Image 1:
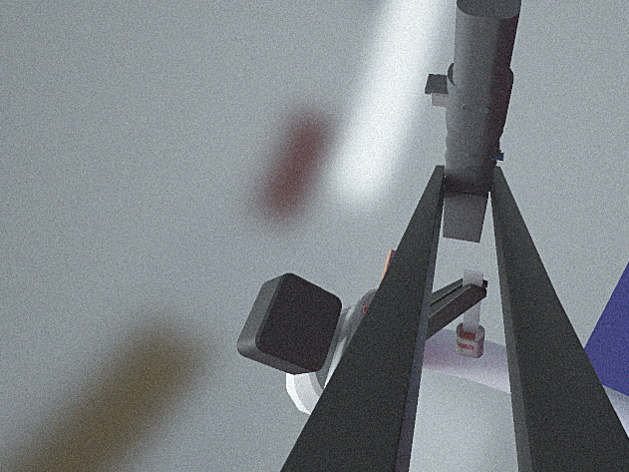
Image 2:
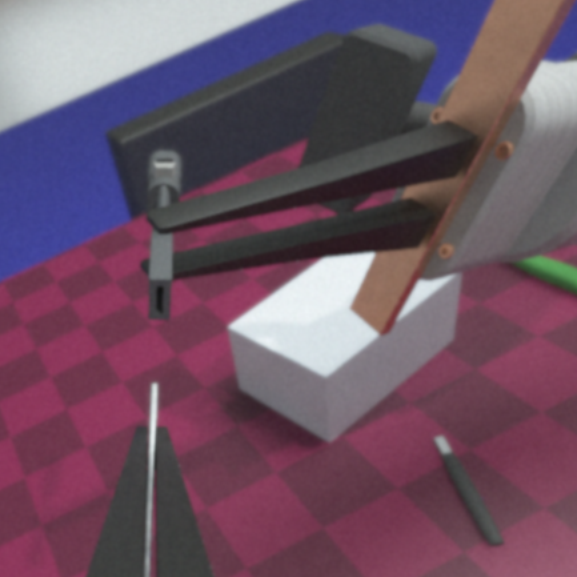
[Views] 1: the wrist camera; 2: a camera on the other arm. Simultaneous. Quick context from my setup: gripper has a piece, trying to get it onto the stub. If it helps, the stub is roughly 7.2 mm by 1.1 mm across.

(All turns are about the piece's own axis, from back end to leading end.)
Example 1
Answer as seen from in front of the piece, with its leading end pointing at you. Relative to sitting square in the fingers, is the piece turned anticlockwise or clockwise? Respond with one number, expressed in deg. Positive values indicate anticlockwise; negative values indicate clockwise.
6.7
